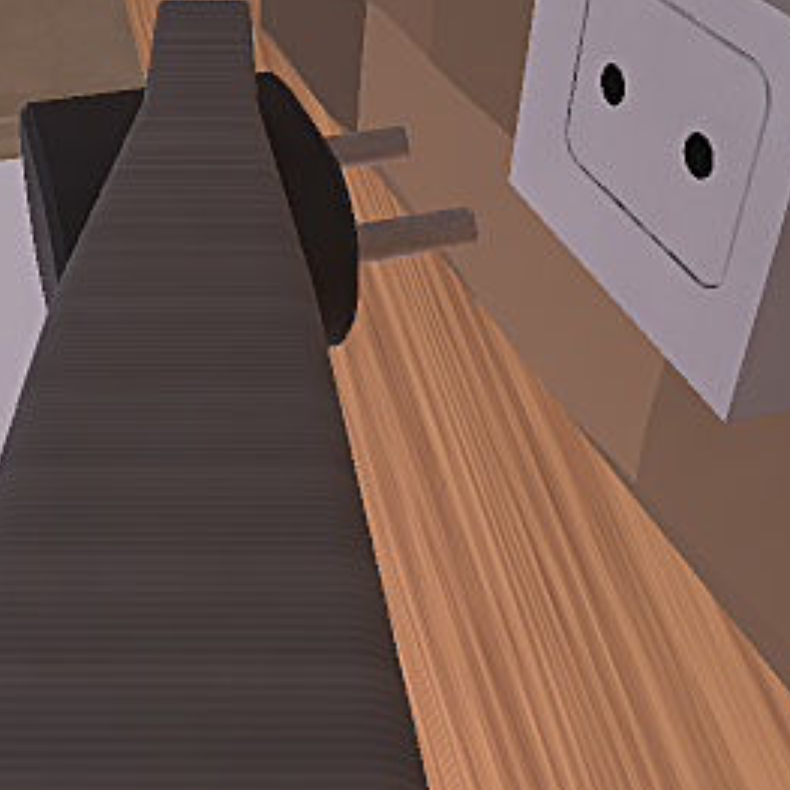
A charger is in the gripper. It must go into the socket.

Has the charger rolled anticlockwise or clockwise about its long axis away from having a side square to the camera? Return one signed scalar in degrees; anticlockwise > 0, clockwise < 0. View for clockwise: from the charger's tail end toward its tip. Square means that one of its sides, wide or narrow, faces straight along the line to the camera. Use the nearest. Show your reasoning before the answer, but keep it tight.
Across its tip, its midline runs from (435, 196) to (438, 166)
Square to the camera, that would run from (439, 199) to (434, 163)
So it's rolled about 34° clockwise
So: -34
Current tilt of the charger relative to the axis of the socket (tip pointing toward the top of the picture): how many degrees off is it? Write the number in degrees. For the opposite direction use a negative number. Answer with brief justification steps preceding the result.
Tip at (436, 181)
30 mm back along its center line: (188, 220)
If it were straight, that would be at (188, 217)
The difference has a component of 3.1 px toward the bottom of the picture
At about 8.94 px/mm, that's 3.1 / 8.94 = 0.3 mm
Its tail end leans asin(0.3 / 30) = 1° that way, so its tip points toward the top of the picture
So: +1
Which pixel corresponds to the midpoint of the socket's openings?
(653, 118)
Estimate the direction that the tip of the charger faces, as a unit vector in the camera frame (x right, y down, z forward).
[0.97, -0.14, 0.21]
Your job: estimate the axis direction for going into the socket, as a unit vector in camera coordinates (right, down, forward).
[0.97, -0.13, 0.22]
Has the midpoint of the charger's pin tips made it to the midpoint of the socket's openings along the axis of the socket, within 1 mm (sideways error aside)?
No
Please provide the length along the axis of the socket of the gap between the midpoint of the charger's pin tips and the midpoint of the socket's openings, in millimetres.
30.1 mm
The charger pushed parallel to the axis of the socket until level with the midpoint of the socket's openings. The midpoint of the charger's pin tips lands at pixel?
(664, 148)
